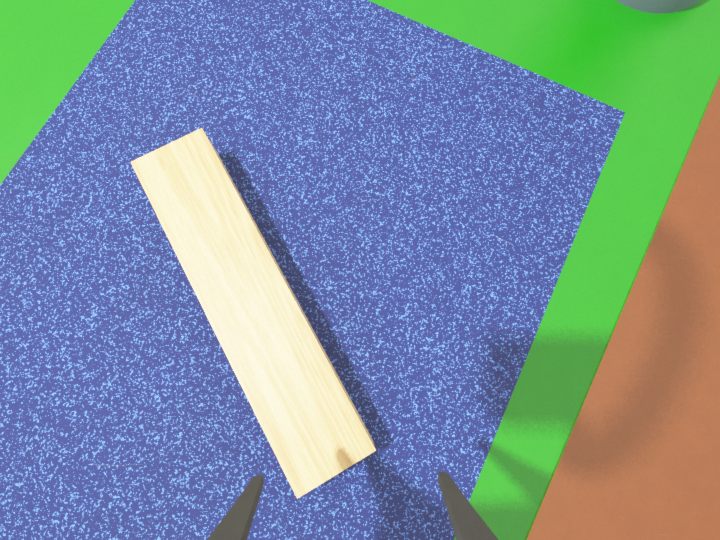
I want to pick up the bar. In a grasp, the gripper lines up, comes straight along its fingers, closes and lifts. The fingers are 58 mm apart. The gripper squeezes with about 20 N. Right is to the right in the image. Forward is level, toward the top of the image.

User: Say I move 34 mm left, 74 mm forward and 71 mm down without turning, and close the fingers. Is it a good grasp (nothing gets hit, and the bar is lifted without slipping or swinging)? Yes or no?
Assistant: No

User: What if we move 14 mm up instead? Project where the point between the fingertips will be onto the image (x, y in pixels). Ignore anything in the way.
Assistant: [351, 489]

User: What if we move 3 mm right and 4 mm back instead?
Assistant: [361, 491]
